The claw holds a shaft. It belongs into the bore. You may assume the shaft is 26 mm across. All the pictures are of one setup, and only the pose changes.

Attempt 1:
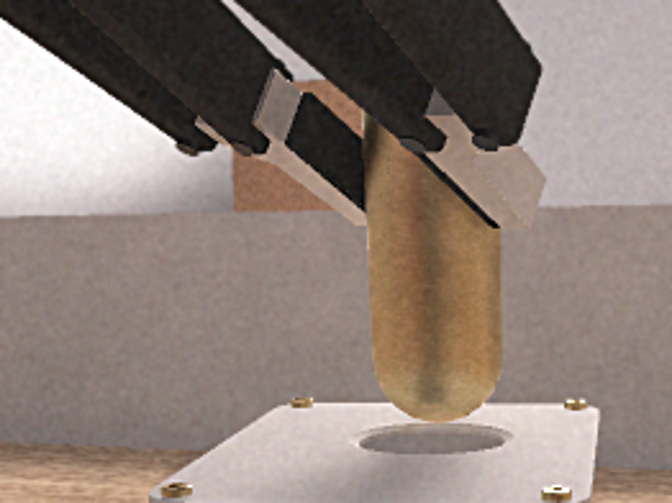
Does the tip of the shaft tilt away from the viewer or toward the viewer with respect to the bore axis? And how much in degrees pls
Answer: Away, 1.0°
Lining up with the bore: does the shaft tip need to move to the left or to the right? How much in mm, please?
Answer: Left, 2 mm

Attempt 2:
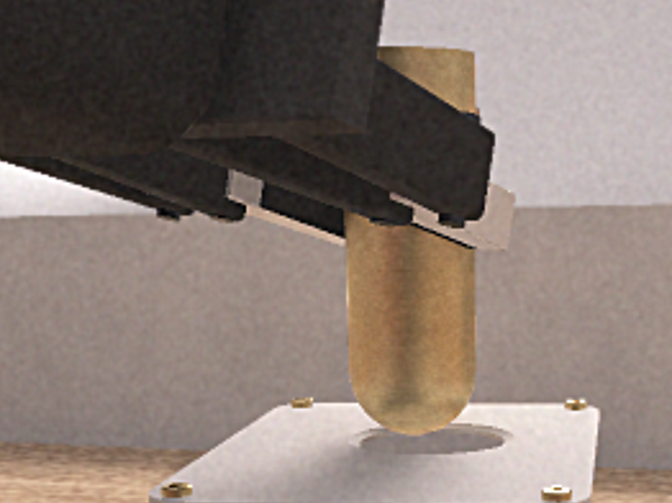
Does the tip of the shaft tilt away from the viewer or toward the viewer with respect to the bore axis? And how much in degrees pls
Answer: Away, 0.6°
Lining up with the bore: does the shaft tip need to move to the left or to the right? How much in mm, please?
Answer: Right, 4 mm

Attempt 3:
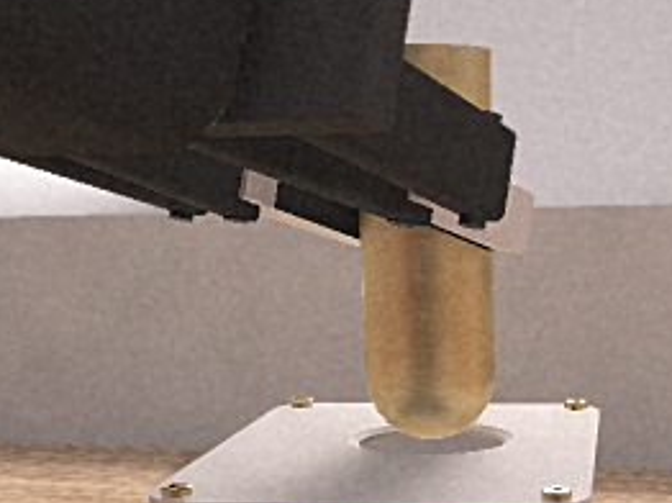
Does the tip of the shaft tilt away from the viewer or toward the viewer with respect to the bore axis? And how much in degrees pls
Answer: 0.0°
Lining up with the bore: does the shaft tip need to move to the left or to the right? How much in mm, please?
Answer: 0 mm

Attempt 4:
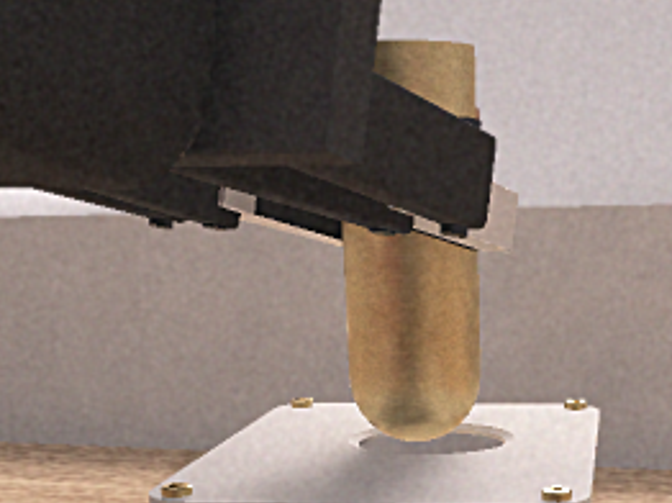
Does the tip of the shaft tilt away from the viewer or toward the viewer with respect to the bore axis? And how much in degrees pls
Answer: Away, 0.5°
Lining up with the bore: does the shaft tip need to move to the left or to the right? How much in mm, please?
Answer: Right, 3 mm

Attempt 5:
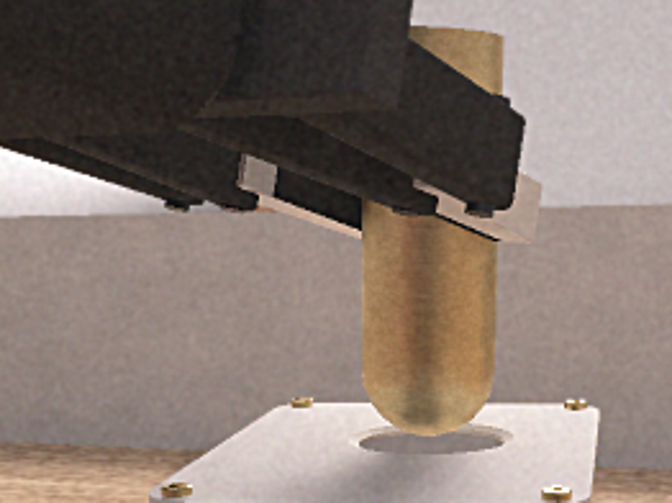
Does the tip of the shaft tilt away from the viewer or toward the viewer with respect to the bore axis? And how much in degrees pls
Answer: Away, 0.3°
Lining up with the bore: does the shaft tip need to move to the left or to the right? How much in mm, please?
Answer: Right, 1 mm
